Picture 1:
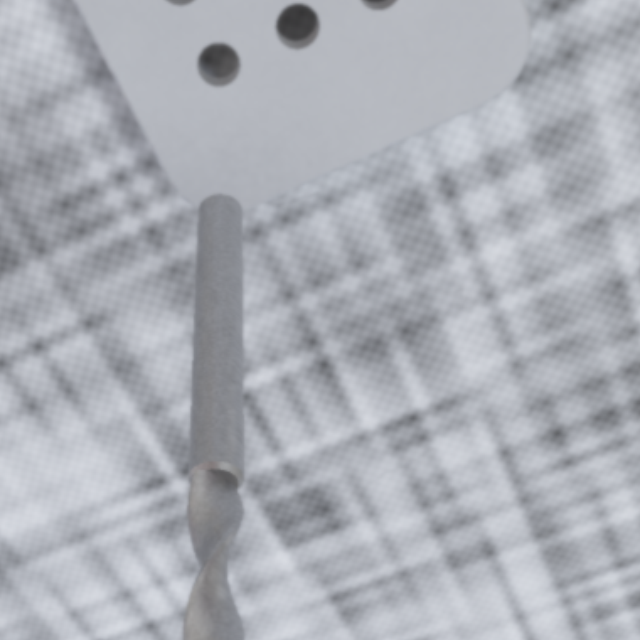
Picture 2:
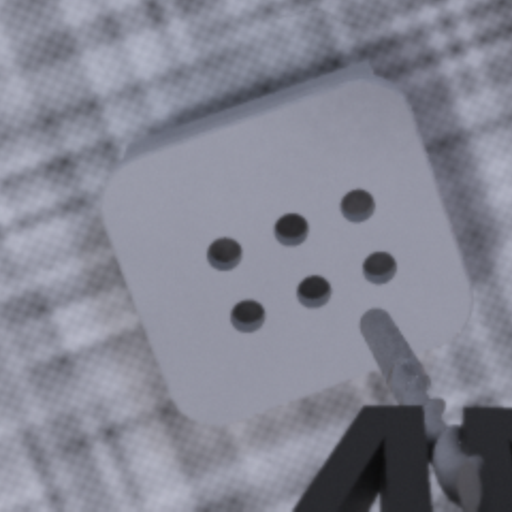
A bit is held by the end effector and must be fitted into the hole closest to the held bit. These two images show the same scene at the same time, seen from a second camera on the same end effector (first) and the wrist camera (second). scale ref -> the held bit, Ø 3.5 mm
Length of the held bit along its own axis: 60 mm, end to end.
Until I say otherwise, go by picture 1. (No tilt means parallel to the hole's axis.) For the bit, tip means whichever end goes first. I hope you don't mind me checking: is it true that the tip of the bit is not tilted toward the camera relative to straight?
No
